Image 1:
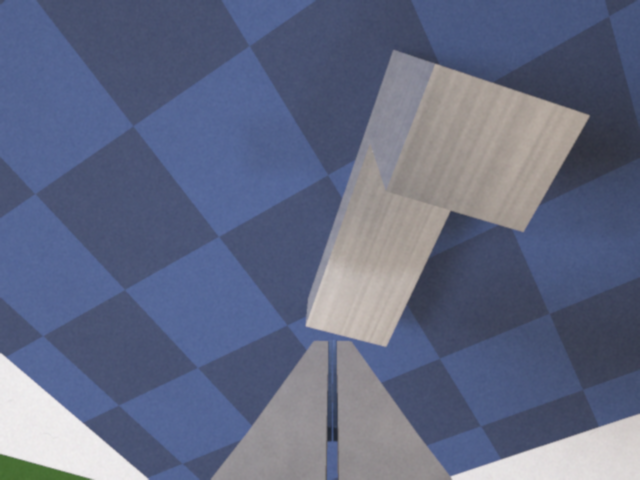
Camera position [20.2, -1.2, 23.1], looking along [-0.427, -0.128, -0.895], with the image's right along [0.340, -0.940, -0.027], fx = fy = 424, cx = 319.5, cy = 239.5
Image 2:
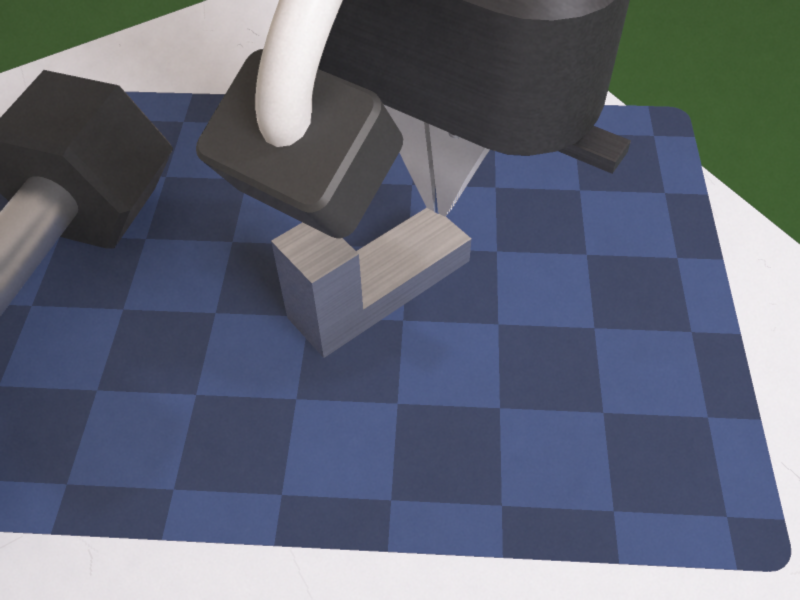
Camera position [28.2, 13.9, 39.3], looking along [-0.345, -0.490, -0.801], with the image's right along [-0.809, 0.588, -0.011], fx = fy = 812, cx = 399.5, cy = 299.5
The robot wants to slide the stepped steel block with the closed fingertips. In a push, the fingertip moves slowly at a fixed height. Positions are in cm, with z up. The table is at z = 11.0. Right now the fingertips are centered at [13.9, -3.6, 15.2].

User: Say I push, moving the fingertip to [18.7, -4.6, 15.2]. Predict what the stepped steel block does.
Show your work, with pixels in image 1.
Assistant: The push goes from [332, 346] to [468, 179].
In image 1, it goes mostly up.
The center of mass is at [409, 188]. Projected to the push's height, it's at [428, 228].
The push's line passes through the center of mass.
Pushing up, through the center of mass, slides it with almost no turn.
Answer: It slides along with almost no turn.
